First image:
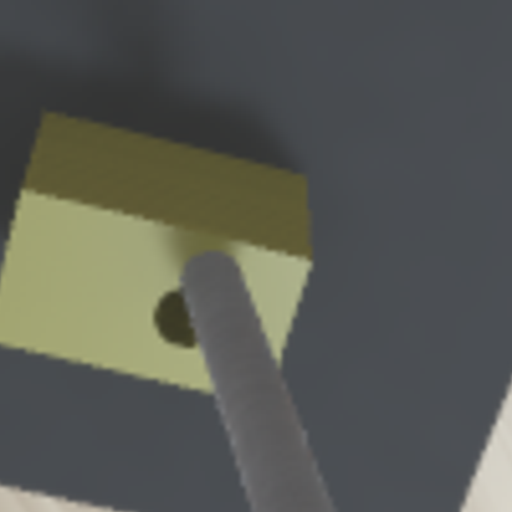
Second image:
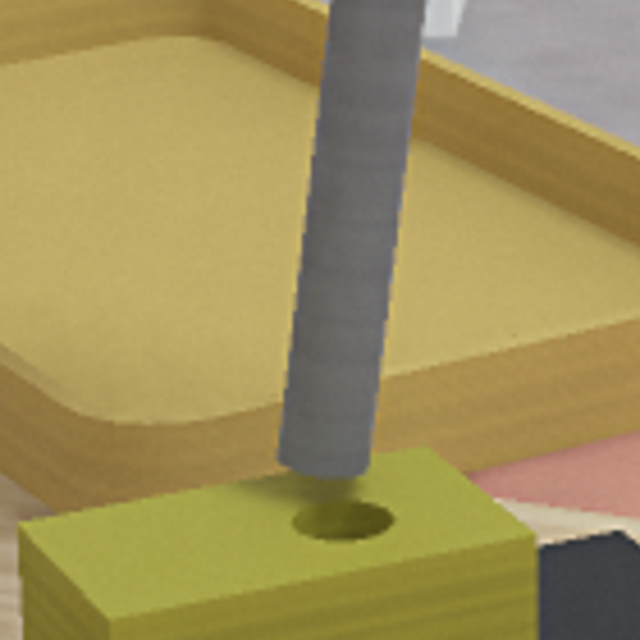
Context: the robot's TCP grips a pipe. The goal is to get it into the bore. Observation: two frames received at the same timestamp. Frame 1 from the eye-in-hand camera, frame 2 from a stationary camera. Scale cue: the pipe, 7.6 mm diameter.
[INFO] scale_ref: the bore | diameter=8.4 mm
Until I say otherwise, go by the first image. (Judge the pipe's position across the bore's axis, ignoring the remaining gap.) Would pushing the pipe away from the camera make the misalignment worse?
No
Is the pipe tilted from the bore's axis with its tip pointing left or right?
left
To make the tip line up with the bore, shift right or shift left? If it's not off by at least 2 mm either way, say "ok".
left
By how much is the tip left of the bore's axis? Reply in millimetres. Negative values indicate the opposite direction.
-2.7
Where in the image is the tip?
[211, 279]
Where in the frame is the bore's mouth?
[187, 317]
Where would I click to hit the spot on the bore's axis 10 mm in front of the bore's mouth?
[184, 352]
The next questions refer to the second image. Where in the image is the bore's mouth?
[342, 520]
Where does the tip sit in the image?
[322, 463]
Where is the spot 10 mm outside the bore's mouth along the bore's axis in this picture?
[340, 405]
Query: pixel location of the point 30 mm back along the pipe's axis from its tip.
[365, 108]
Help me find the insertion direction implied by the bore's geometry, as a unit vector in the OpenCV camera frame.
[0.03, 0.93, 0.37]
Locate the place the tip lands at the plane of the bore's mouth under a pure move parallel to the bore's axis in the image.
[323, 488]
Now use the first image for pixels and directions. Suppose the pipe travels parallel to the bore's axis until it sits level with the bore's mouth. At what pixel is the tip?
[211, 271]
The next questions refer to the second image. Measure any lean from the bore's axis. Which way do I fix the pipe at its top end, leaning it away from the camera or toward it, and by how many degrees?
Toward the camera, 5°
